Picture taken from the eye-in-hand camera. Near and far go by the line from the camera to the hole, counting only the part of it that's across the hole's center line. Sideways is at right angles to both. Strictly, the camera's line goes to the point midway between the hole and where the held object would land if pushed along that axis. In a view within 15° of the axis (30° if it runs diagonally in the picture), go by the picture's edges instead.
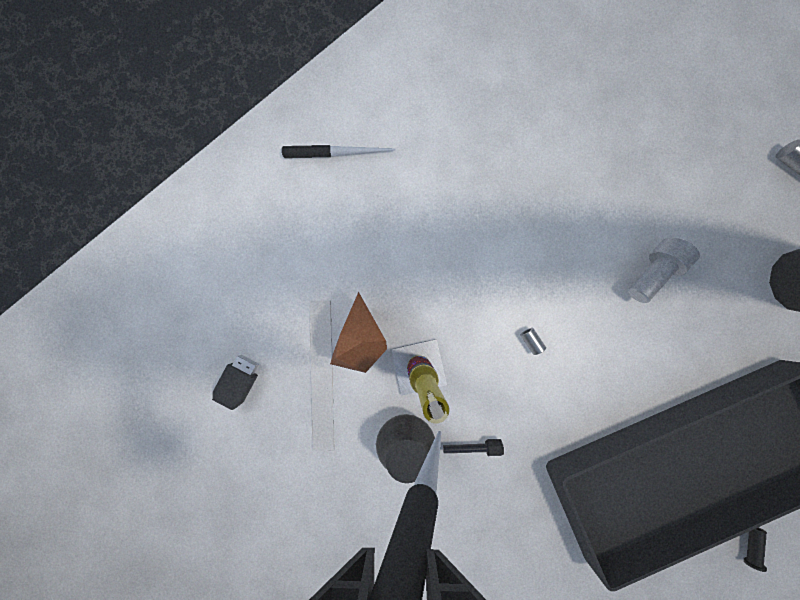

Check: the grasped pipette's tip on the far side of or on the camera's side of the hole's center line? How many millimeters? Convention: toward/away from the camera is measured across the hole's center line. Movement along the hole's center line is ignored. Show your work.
Tip at (439, 432), hole at (436, 410)
Gap along the axis ≈ 11.5 mm
Pushed straight in, it lands at (436, 424)
Its miss has a component of 13.2 px away from the camera
Scale that way ≈ 2.07 px/mm
Offset = 13.2 / 2.07 = 6.4 mm
=> 6.4 mm to the far side
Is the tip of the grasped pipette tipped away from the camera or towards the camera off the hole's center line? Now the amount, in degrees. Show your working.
Tip at (439, 432)
50 mm back along its center line: (424, 490)
If it were straight, that would be at (461, 493)
The difference has a component of 13.4 px towards the camera
At about 3.31 px/mm, that's 13.4 / 3.31 = 4.0 mm
Its rear end leans asin(4.0 / 50) = 5° that way, so its tip points away from the camera
=> 5° away
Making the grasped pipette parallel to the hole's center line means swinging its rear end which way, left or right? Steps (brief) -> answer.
Tip at (439, 432)
50 mm back along its center line: (424, 490)
If it were straight, that would be at (461, 493)
The difference has a component of 33.5 px left
At about 3.28 px/mm, that's 33.5 / 3.28 = 10.2 mm
Its rear end leans asin(10.2 / 50) = 12° that way, so its tip points right
=> Right
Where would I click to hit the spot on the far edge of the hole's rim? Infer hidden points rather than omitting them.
(439, 418)
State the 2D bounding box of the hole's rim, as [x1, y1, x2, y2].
[426, 400, 445, 419]
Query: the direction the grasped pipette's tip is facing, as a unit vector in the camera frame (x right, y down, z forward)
[0.21, 0.03, 0.98]
